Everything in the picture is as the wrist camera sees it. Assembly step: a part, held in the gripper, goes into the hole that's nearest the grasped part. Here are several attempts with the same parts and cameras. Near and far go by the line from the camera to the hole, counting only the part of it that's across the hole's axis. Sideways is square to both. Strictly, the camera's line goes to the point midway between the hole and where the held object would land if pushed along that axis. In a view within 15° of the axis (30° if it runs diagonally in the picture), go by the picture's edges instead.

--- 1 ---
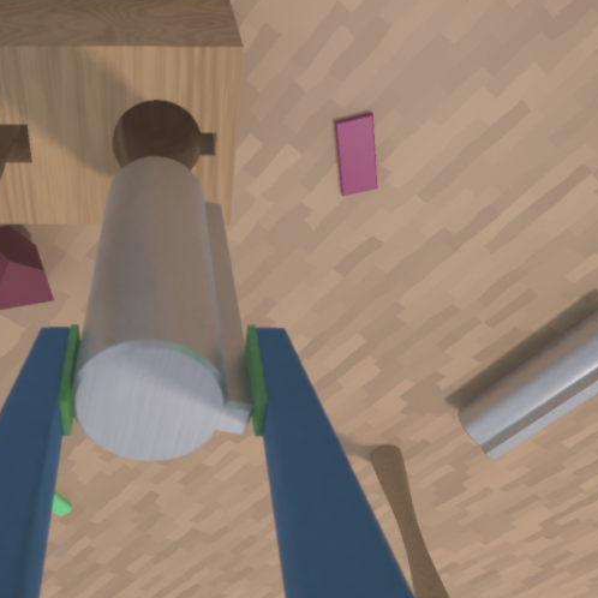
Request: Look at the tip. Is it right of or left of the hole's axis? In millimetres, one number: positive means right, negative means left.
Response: 0
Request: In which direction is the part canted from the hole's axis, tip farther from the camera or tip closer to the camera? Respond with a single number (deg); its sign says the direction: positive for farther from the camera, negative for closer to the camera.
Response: 6
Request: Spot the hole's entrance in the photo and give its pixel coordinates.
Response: (157, 144)

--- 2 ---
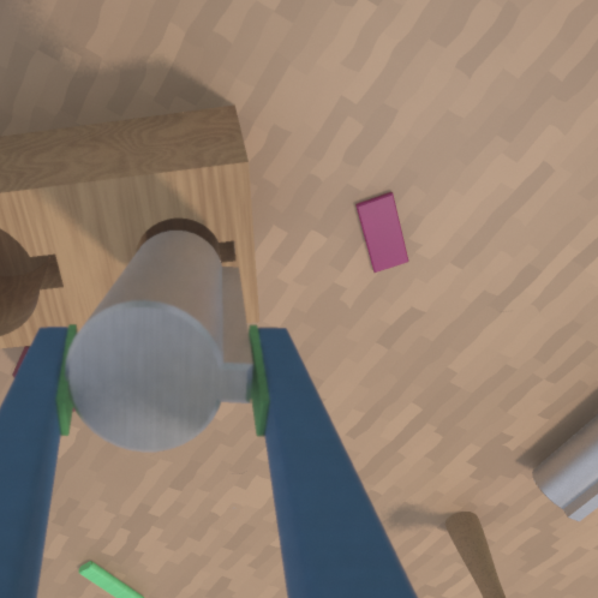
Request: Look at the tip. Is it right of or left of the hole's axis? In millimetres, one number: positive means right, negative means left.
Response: -1
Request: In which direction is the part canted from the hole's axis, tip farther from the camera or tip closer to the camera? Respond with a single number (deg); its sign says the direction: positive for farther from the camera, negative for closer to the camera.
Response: 19
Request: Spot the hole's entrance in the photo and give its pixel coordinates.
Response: (178, 257)

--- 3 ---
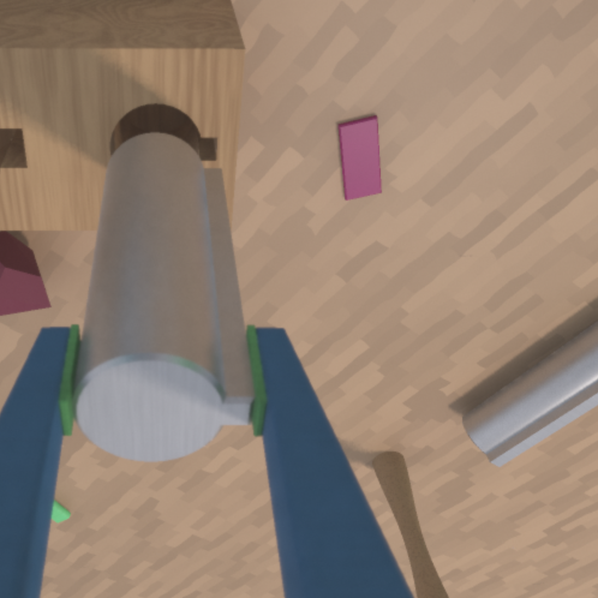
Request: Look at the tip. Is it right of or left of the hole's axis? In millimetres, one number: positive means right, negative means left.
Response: 0
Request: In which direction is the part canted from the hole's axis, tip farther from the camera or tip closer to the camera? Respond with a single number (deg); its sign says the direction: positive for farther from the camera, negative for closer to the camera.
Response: 0
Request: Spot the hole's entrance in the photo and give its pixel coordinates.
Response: (156, 149)

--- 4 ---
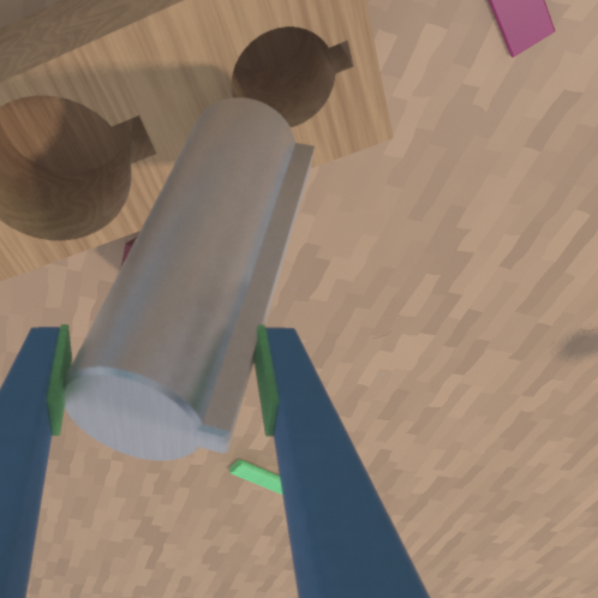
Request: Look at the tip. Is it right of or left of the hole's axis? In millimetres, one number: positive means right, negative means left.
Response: -16
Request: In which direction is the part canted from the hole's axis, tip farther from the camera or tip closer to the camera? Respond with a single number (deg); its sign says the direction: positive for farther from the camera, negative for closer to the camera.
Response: -1
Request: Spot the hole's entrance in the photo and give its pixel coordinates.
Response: (283, 80)

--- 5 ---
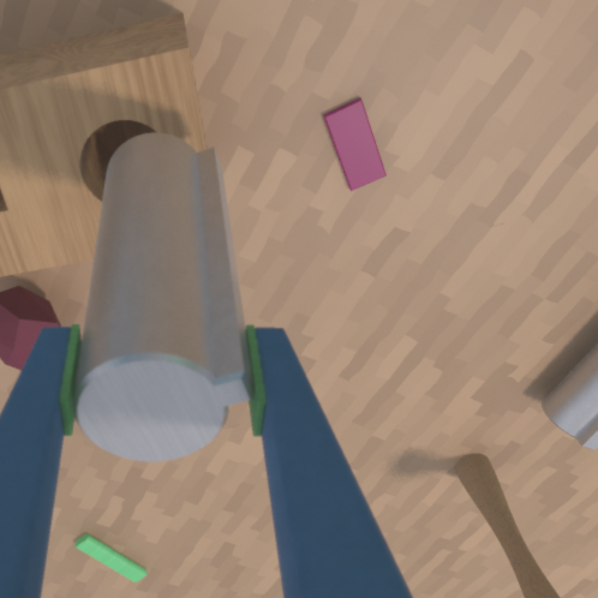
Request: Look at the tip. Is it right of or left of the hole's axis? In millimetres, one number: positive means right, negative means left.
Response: 10
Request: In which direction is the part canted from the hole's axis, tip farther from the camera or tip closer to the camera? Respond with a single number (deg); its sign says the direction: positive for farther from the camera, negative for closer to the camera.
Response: -6
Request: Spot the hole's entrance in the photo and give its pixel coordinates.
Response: (126, 166)

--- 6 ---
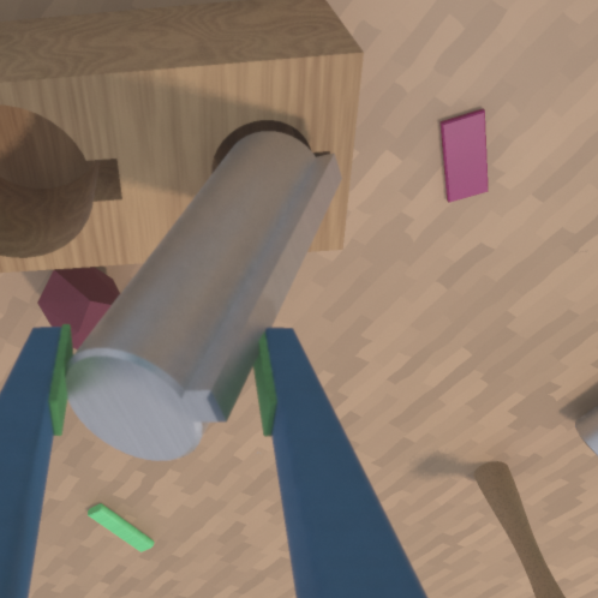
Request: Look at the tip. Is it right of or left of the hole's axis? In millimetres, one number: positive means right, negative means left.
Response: 2
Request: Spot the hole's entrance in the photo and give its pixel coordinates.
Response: (262, 168)

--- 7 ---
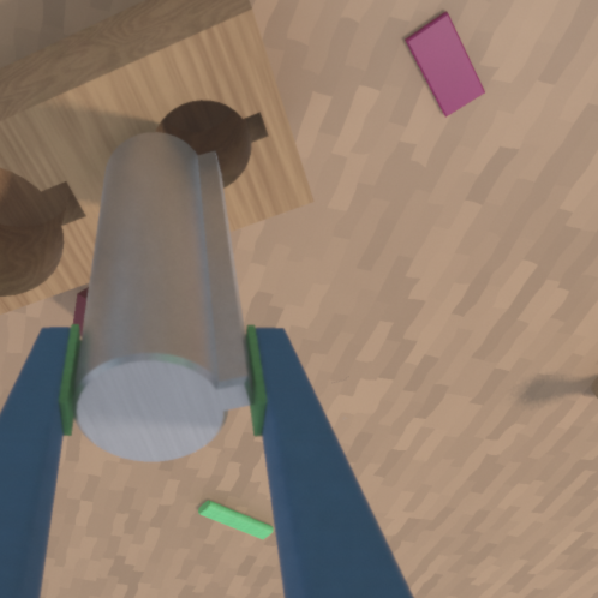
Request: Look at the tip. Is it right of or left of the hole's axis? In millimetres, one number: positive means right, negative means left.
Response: -15
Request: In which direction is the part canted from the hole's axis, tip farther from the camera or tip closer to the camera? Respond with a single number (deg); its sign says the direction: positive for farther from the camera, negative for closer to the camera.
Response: 0
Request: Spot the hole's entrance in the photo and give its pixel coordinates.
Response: (201, 149)

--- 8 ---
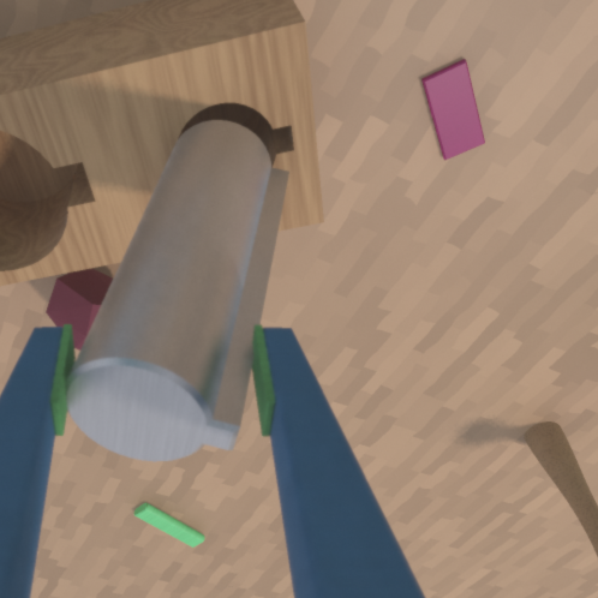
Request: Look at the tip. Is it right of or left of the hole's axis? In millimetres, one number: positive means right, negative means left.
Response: -2
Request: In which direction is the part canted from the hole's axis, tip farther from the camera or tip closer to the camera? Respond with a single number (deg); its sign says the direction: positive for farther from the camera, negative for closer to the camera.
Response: -1
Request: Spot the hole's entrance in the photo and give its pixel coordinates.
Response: (226, 152)
